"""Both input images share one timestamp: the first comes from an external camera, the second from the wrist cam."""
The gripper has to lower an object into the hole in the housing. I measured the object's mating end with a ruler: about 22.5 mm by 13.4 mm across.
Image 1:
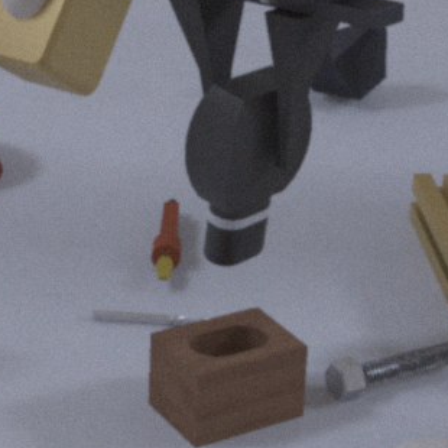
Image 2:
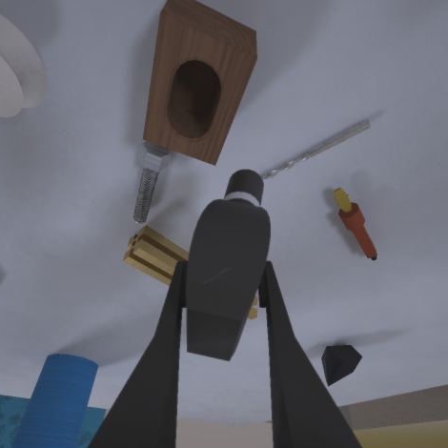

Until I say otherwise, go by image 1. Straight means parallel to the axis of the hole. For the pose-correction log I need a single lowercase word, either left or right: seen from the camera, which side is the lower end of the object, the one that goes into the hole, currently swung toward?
left
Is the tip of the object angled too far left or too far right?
Too far left
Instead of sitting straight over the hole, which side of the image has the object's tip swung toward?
Left
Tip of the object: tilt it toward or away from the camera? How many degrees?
Toward, 6.8°
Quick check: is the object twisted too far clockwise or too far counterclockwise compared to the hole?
counterclockwise
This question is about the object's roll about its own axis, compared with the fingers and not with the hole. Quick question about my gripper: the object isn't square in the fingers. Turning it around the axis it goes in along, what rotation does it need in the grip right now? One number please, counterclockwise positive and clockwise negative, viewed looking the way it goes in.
6.0°
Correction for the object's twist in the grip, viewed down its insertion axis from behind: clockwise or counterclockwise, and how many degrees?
Counterclockwise 6.0°
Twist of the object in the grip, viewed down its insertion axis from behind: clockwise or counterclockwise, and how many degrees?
Clockwise 6.0°
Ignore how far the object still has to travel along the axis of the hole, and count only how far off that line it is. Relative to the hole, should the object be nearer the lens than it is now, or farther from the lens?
Nearer
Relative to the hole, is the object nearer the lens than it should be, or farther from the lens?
Farther
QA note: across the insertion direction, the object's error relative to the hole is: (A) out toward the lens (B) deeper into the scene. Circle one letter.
B
